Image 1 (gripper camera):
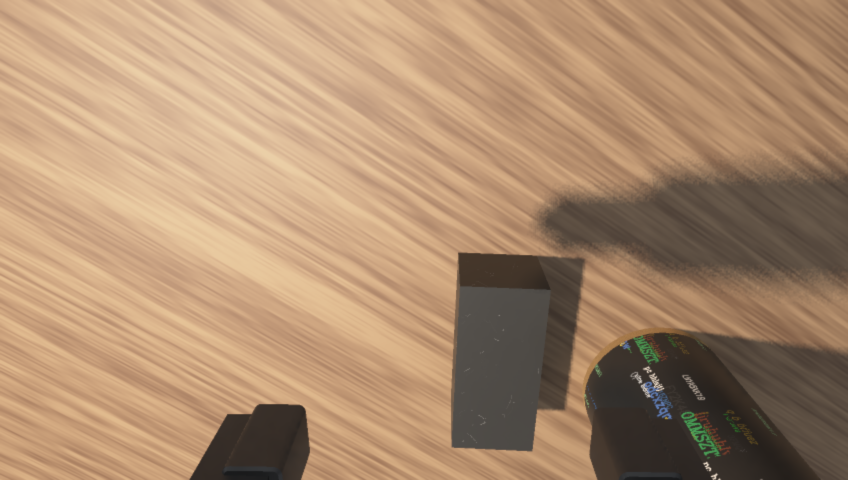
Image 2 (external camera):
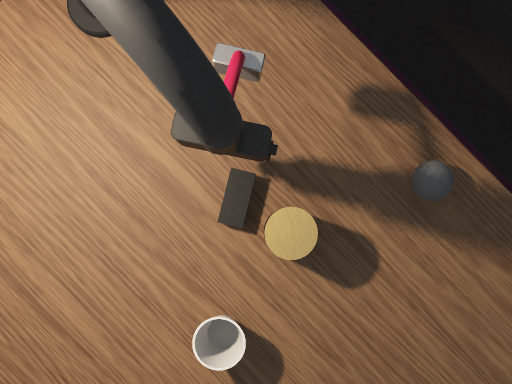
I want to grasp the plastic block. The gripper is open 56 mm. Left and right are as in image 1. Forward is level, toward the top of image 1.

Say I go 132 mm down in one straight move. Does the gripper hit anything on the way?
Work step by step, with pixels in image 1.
Path of the gripper's tip: [448, 431] to [447, 223]
Height above the table: 144 mm to 12 mm
Nothing is in the way.
Answer: No.
